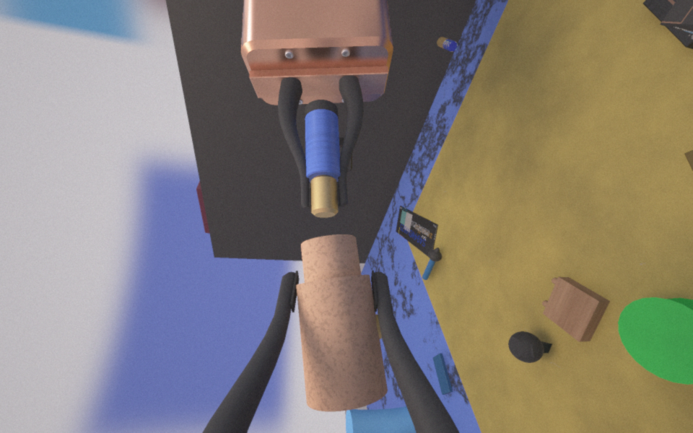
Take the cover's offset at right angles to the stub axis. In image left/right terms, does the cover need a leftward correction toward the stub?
Yes
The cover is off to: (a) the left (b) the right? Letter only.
b
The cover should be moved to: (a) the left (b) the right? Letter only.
a
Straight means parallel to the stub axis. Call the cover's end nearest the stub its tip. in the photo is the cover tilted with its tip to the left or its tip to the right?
left
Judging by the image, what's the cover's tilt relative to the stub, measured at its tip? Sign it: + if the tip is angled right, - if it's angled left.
-4.8°
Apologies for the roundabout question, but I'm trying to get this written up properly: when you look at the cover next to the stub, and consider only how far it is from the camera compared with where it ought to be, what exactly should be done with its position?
Move it farther from the camera
